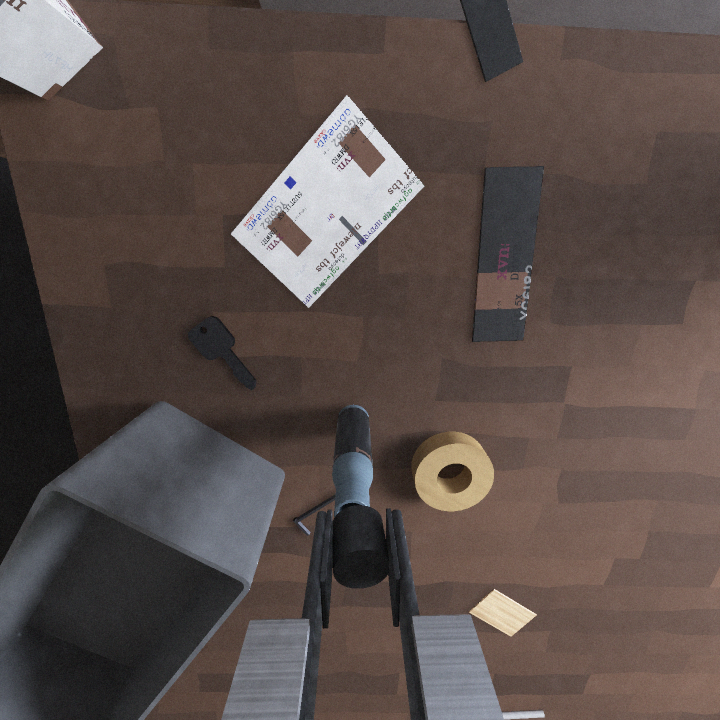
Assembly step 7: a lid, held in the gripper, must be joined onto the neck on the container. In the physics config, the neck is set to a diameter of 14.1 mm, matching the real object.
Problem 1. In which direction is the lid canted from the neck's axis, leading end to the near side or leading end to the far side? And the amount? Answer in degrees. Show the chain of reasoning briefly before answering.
Leading end at (357,523)
10 mm back along its center line: (359,547)
If it were straight, that would be at (357,545)
The difference has a component of 2.8 px to the far side
At about 2.37 px/mm, that's 2.8 / 2.37 = 1.2 mm
Its rear end leans asin(1.2 / 10) = 7° that way, so its leading end points to the near side
Answer: 7° to the near side
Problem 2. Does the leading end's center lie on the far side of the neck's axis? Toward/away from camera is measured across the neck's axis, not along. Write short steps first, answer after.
Leading end at (357,523), neck at (352,515)
Gap along the axis ≈ 8.4 mm
Pushed straight on, it lands at (357,507)
Its miss has a component of 8.0 px to the near side
Scale that way ≈ 2.14 px/mm
Offset = 8.0 / 2.14 = 3.7 mm
Answer: no
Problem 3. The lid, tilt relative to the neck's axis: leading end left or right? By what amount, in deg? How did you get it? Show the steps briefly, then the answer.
Leading end at (357,523)
10 mm back along its center line: (359,547)
If it were straight, that would be at (357,545)
The difference has a component of 2.4 px right
At about 2.99 px/mm, that's 2.4 / 2.99 = 0.8 mm
Its rear end leans asin(0.8 / 10) = 5° that way, so its leading end points left
Answer: 5° left
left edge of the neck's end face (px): (333,515)
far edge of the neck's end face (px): (352,529)
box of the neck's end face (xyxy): [333, 499, 370, 529]
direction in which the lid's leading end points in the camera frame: [-0.10, -0.41, 0.91]
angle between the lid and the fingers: 8°
